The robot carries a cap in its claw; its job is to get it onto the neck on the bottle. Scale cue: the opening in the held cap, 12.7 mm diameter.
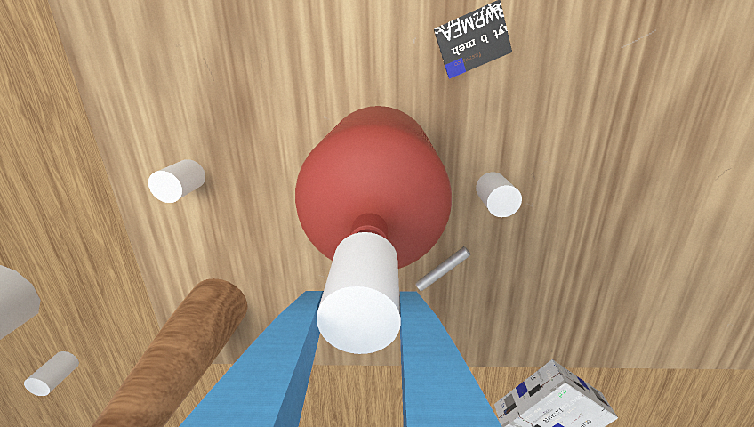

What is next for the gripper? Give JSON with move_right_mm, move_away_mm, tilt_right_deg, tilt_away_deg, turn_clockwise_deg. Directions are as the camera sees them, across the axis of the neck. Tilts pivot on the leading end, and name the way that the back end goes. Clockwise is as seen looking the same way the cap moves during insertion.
{"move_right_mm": 0.0, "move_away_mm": -0.2, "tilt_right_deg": 0, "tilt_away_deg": 0, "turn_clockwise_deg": 0}

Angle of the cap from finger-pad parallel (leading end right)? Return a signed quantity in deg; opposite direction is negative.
0

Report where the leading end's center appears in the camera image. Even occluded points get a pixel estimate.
(365, 260)

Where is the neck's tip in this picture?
(367, 243)

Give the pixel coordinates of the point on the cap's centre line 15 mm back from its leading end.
(361, 293)

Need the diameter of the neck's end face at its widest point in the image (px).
39

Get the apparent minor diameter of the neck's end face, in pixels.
35

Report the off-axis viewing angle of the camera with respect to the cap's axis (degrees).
31

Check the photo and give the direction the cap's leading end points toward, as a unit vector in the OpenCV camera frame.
[0.03, -0.39, 0.92]

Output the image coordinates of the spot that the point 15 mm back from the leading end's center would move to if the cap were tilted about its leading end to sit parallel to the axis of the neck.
(361, 293)

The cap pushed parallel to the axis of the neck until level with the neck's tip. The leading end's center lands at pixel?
(367, 244)

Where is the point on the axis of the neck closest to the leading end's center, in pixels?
(365, 259)
